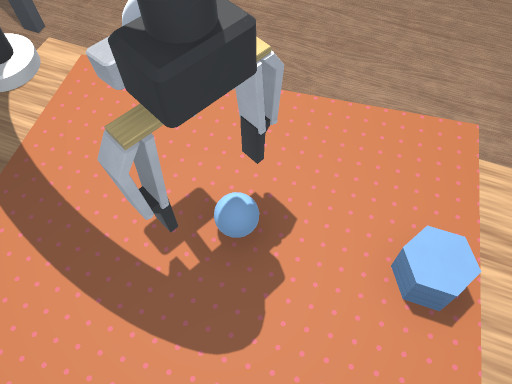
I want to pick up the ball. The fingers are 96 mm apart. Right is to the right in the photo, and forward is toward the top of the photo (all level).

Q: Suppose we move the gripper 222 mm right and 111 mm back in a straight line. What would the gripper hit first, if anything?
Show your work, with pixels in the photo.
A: Path of the gripper's tip: (212, 186) to (484, 303)
Height above the table: 60 mm to 60 mm
Nothing is in the way.
Answer: Nothing
